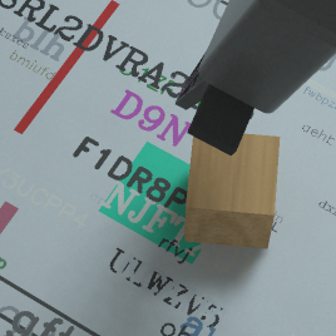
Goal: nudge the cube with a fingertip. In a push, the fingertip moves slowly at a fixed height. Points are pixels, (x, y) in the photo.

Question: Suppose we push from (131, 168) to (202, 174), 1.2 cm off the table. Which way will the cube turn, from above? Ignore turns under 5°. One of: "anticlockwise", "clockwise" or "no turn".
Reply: clockwise

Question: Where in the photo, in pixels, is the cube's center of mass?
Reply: (231, 190)

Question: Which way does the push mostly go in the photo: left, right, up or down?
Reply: right
